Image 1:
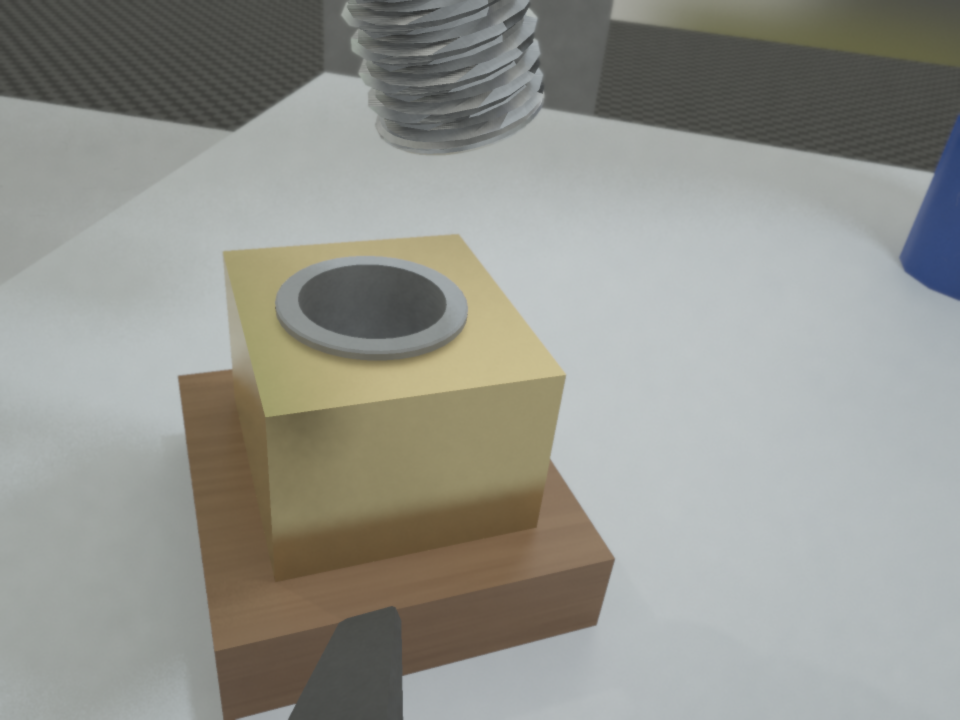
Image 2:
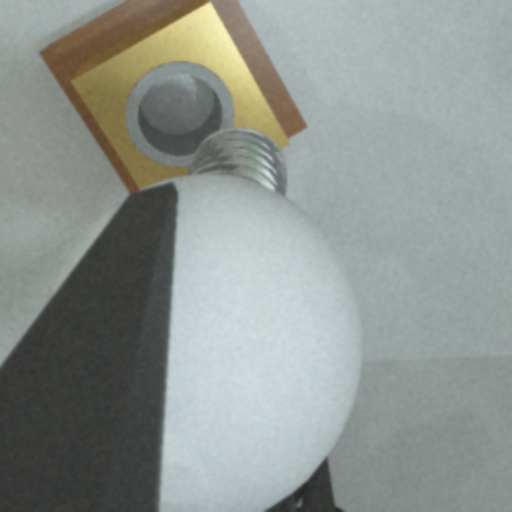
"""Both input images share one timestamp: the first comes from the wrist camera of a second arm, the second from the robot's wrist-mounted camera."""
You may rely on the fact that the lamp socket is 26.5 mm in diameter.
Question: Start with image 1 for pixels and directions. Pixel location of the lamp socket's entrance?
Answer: [373, 299]

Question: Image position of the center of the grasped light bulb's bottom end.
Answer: [460, 113]

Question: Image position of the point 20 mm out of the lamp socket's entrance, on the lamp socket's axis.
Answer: [376, 194]

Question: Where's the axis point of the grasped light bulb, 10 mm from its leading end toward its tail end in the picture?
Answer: [447, 47]

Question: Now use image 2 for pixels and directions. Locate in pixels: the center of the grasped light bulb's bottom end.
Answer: [240, 168]

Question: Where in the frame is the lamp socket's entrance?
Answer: [180, 115]

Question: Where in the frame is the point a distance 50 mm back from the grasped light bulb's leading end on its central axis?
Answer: [211, 299]

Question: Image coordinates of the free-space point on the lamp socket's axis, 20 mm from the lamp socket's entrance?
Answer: [184, 132]

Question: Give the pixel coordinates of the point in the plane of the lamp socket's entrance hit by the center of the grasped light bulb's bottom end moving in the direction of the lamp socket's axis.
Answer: [223, 131]

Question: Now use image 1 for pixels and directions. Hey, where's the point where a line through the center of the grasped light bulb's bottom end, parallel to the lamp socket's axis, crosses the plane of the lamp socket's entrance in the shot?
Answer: [442, 327]

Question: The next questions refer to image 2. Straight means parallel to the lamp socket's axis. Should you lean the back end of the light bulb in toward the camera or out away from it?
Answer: toward

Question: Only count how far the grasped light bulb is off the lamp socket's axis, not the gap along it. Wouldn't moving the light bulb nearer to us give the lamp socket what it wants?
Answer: Yes

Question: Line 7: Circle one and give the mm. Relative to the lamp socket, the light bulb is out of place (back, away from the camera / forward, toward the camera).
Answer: Back, away from the camera, 9.6 mm

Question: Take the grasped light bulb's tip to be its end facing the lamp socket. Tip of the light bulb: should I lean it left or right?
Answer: Left.

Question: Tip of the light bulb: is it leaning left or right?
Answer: Right.

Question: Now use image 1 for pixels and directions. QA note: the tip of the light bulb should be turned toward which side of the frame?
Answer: Left
